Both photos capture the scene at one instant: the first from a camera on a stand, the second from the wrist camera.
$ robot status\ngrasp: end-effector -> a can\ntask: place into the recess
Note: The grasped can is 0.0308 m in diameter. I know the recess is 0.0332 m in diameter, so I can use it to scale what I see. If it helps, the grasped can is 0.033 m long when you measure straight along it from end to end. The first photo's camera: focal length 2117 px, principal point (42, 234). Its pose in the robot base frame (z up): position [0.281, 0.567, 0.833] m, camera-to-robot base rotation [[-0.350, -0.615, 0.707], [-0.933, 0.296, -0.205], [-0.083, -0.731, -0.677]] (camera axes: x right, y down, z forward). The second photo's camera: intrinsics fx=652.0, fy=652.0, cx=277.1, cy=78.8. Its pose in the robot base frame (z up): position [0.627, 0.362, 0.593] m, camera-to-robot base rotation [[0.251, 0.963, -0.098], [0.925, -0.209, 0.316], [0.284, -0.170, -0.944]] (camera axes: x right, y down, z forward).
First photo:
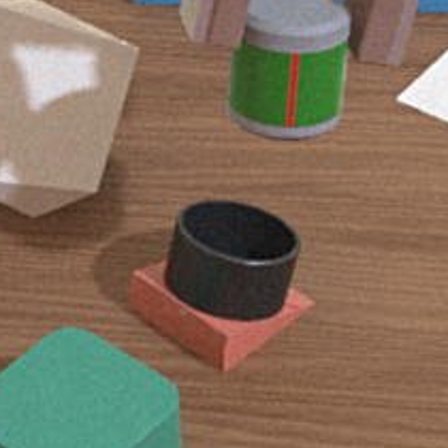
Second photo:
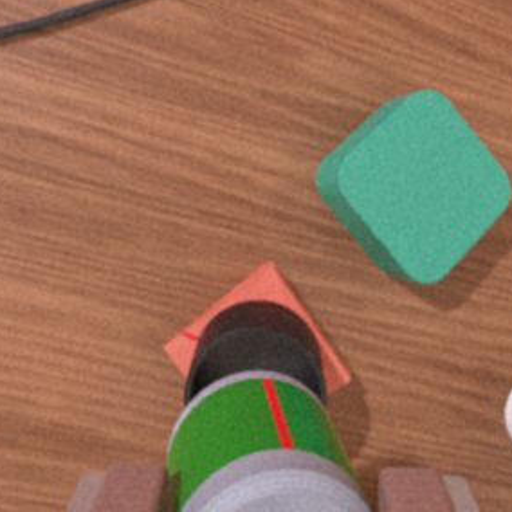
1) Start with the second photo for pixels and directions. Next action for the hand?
Tilt the can's tail end 9° to the left, pivoting on its leading end. Shift the can 13.2 mm further from the camera. Then push it straight in.
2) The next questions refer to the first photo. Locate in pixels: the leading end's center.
(283, 117)
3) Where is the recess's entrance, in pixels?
(239, 230)
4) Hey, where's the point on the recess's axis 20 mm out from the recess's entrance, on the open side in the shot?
(254, 168)
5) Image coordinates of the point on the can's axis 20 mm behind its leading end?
(288, 49)
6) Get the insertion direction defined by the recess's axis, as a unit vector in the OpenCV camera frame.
[-0.17, 0.86, 0.48]
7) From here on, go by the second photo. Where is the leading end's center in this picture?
(250, 448)
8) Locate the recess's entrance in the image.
(255, 398)
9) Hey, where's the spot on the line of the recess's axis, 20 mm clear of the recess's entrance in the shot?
(252, 445)
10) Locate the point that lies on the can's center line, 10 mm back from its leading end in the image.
(258, 482)
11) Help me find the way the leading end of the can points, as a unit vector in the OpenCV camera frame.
[-0.16, -0.02, 0.99]
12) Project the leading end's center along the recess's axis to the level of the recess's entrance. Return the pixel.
(257, 346)
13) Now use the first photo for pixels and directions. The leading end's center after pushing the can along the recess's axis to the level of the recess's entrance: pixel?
(247, 254)
